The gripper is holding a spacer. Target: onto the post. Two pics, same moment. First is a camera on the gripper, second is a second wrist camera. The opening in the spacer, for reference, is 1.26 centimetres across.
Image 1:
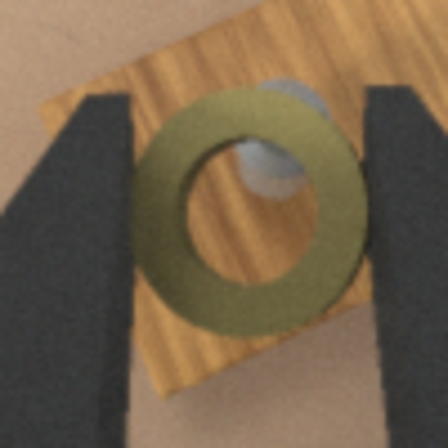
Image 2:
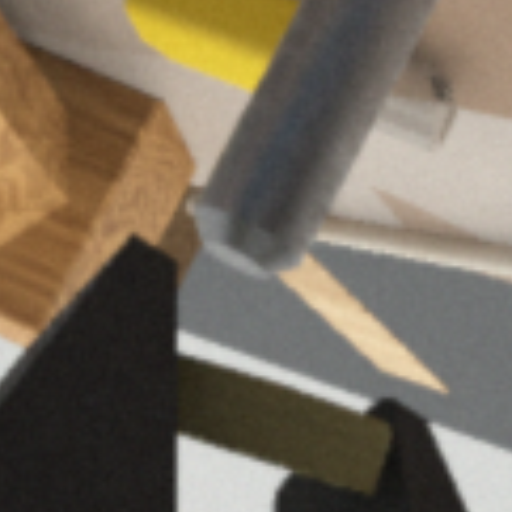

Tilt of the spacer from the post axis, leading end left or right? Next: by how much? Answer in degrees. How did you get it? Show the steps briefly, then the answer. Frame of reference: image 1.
Leading end at (256, 212)
10 mm back along its center line: (234, 208)
If it were straight, that would be at (256, 208)
The difference has a component of 22.1 px left
At about 12.02 px/mm, that's 22.1 / 12.02 = 1.8 mm
Its back end leans asin(1.8 / 10) = 10° that way, so its leading end points right
So: 10° right
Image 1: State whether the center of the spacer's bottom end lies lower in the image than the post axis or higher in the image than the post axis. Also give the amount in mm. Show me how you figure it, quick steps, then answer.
Leading end at (256, 212), post at (282, 126)
Gap along the axis ≈ 9.0 mm
Pushed straight on, it lands at (256, 215)
Its miss has a component of 89.7 px down in the image
Scale that way ≈ 10.59 px/mm
Offset = 89.7 / 10.59 = 8.5 mm
So: 8.5 mm lower
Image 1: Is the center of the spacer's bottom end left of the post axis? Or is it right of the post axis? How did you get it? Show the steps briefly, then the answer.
Leading end at (256, 212), post at (282, 126)
Gap along the axis ≈ 9.0 mm
Pushed straight on, it lands at (256, 215)
Its miss has a component of 26.7 px left
Scale that way ≈ 10.4 px/mm
Offset = 26.7 / 10.4 = 2.6 mm
So: left
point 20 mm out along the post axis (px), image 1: (287, 104)
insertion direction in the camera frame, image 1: [-0.01, 0.26, 0.97]
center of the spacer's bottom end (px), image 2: (256, 385)
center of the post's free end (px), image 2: (234, 259)
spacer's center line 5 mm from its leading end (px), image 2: (236, 450)
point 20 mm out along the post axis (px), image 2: (117, 484)
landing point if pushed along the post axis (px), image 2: (311, 279)
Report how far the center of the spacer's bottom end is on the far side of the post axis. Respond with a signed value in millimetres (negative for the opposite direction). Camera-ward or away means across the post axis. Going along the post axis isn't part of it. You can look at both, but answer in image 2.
-6.6
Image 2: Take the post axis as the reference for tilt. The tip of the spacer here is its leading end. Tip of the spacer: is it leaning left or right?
Left.
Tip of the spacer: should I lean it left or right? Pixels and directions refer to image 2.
Right.
